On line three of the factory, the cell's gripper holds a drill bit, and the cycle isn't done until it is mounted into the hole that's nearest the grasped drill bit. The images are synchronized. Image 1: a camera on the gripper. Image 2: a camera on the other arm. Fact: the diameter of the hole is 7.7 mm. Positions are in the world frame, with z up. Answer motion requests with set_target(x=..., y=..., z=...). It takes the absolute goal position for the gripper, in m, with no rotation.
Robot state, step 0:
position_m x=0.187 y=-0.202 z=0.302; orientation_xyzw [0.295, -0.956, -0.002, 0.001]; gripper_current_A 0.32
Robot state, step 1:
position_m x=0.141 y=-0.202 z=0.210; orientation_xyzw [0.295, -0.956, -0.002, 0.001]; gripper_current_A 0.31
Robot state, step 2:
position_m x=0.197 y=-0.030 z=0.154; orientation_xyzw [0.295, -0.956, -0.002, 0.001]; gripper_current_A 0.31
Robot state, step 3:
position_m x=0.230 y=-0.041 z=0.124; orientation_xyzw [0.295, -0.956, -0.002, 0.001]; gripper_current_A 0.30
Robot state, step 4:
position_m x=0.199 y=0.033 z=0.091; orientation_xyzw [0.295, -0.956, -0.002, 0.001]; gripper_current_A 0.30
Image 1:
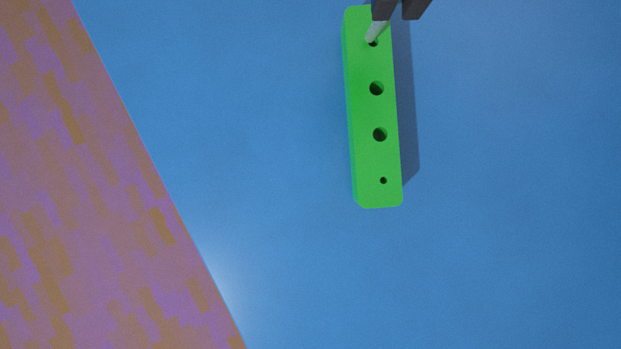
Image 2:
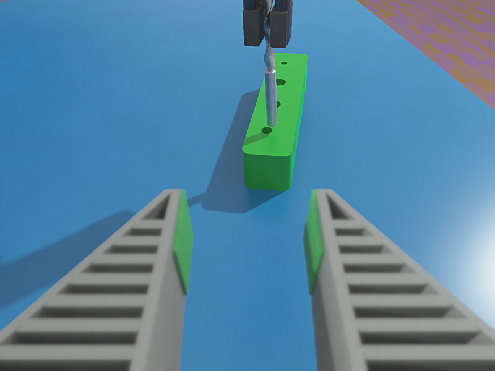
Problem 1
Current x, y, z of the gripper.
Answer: x=0.199 y=0.033 z=0.091

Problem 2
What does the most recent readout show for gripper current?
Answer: 0.30 A

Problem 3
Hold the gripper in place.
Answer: set_target(x=0.199, y=0.033, z=0.091)
